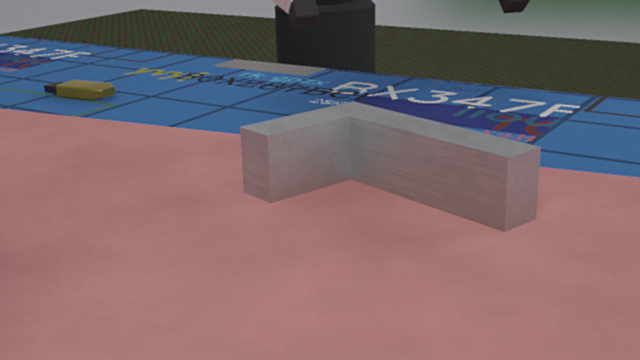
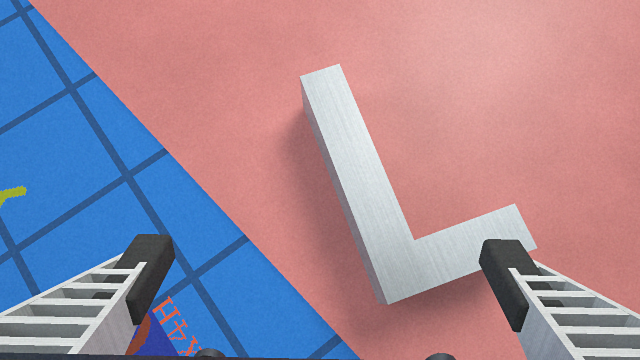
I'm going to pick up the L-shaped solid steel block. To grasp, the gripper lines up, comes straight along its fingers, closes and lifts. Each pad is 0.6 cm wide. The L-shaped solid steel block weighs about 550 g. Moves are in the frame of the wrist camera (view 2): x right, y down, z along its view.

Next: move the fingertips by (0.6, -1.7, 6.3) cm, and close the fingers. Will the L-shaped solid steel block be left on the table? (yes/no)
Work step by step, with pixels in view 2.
Open fingertips: (240, 184) and (436, 187)
Their height above the table: 1.0 cm
Way in: a finger hits the L-shaped solid steel block at (476, 233).
Answer: yes

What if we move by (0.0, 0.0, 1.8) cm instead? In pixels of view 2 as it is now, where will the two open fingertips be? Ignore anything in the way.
(194, 237) and (457, 241)

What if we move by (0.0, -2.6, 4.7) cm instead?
(216, 161) and (432, 164)

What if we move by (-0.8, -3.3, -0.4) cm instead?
(140, 126) and (456, 129)

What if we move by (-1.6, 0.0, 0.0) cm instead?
(118, 246) and (423, 251)
